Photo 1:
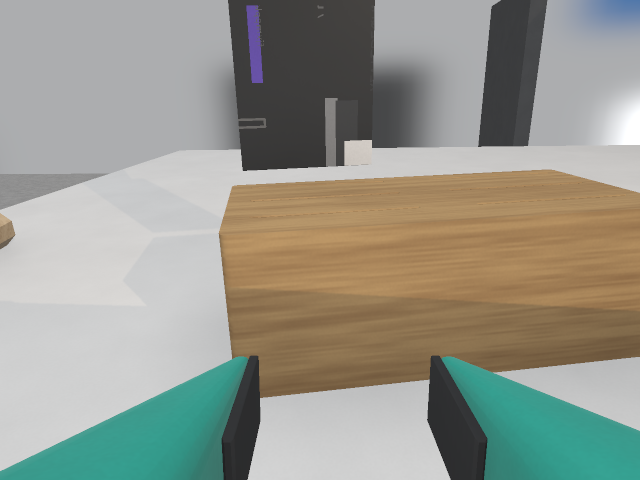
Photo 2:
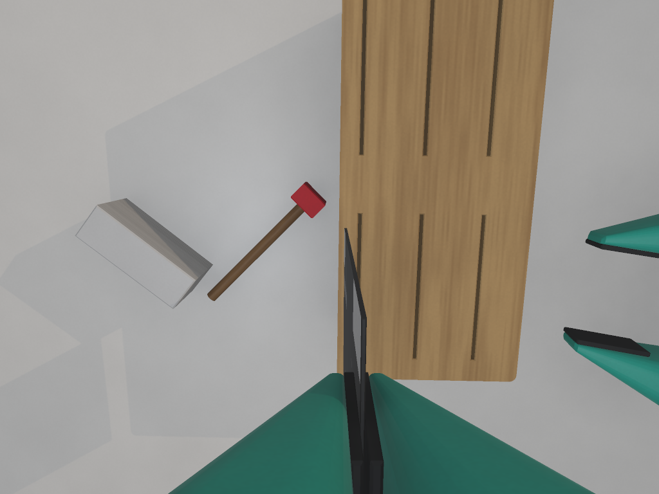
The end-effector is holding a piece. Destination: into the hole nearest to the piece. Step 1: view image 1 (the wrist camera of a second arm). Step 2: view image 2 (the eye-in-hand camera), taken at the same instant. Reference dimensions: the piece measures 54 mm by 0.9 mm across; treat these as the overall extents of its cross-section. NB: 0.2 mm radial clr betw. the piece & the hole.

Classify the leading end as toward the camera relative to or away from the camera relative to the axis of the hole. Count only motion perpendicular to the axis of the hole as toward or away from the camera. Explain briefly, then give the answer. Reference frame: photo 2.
Photo 2: leading end at [345, 303], hole at [358, 288]
Photo 1: leading end at [308, 167], hole at [319, 184]
Let g be the gap along the axis, d the offset away from photo 2's camera, and s the offset to the right in photo 2
s ≈ -5.1 mm
In photo 2 it looks 4.8 mm out along the axis: 0.29 g + 0.95 d + 0.05 s = 4.8
In photo 1 it looks 7.1 mm out along the axis: 0.98 g - 0.05 d - 0.2 s = 7.1
Solving: g = 6.4 mm, d = 3.4 mm
=> away

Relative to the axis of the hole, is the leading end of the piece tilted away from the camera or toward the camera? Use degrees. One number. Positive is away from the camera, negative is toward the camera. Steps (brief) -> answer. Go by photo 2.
Leading end at [345, 303]
50 mm back along its center line: [351, 370]
If it were straight, that would be at [347, 369]
The difference has a component of 0.5 px away from the camera
At about 3.77 px/mm, that's 0.5 / 3.77 = 0.1 mm
Its back end leans asin(0.1 / 50) = 0° that way
=> 0

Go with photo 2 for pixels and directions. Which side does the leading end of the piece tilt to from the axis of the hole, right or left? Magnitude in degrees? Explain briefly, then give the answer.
Leading end at [345, 303]
50 mm back along its center line: [351, 370]
If it were straight, that would be at [347, 369]
The difference has a component of 4.5 px right
At about 4.07 px/mm, that's 4.5 / 4.07 = 1.1 mm
Its back end leans asin(1.1 / 50) = 1° that way, so its leading end points left
=> left, 1°
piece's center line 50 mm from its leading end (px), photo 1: [303, 35]
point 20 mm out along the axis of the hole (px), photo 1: [317, 134]
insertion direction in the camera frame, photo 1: [0.02, 0.94, 0.33]
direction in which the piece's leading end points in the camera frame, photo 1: [0.02, 0.94, 0.35]
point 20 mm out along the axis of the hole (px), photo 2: [360, 306]
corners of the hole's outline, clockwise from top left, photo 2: [358, 216], [361, 216], [358, 355], [355, 355]
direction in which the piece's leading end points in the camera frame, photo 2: [0.00, -0.21, 0.98]
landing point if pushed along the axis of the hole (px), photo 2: [344, 298]
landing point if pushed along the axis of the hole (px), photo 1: [308, 182]

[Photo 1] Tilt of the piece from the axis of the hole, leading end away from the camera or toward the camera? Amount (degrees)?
away, 1°

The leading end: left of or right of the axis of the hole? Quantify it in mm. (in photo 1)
left, 4.3 mm
